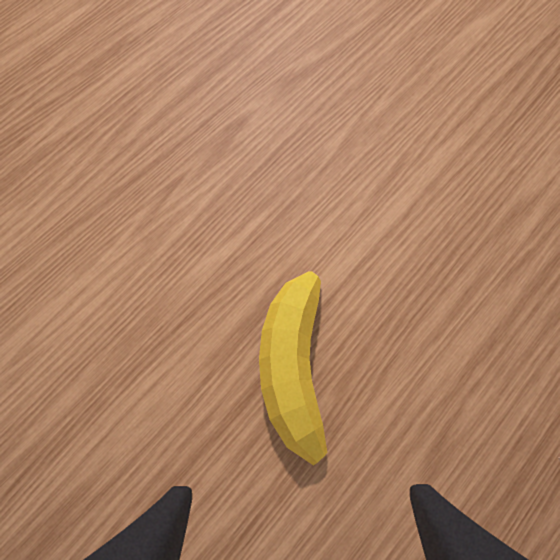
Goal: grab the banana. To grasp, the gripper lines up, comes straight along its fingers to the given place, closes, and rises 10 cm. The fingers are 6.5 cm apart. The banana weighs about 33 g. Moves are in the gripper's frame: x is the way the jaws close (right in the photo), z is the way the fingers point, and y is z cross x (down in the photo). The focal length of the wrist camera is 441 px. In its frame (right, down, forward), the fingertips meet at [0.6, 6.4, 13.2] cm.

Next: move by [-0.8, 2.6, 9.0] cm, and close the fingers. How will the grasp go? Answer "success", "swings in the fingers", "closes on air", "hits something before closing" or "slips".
success

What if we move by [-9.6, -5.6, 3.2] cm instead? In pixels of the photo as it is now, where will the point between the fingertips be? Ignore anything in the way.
[15, 291]

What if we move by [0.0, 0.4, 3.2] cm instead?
[298, 439]

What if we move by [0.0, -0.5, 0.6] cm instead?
[299, 465]
